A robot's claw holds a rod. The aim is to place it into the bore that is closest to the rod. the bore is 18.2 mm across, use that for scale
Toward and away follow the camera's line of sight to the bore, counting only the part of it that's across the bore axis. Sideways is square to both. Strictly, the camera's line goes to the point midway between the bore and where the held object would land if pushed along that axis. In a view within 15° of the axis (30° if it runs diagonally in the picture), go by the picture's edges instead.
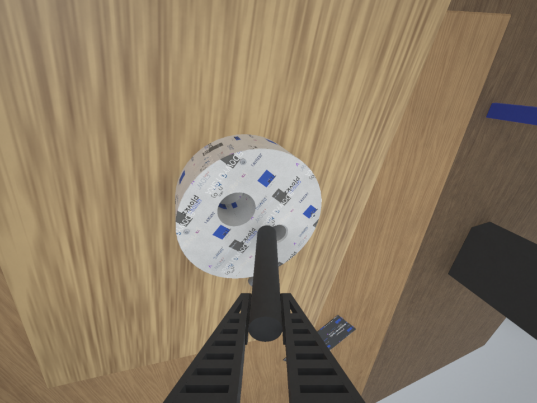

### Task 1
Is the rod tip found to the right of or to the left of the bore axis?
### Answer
left
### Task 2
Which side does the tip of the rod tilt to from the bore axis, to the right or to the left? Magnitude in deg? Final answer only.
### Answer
14° right
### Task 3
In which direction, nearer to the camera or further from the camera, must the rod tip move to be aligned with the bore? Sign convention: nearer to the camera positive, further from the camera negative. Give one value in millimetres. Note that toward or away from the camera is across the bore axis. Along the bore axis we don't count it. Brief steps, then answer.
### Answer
Tip at x=266, y=233, bore at x=277, y=234
Gap along the axis ≈ 3.2 mm
Pushed straight in, it lands at x=265, y=231
Its miss has a component of 8.3 px nearer to the camera
Scale that way ≈ 0.84 px/mm
Offset = 8.3 / 0.84 = 9.9 mm
=> -9.9
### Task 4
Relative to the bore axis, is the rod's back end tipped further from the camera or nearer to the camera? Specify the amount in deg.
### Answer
17° nearer
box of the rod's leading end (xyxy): [257, 225, 276, 242]
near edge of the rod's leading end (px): x=262, y=226
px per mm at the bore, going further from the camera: 0.8
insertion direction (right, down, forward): [-0.34, -0.46, 0.82]
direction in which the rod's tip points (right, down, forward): [0.00, -0.36, 0.93]
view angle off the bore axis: 43°
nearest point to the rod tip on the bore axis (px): x=278, y=236
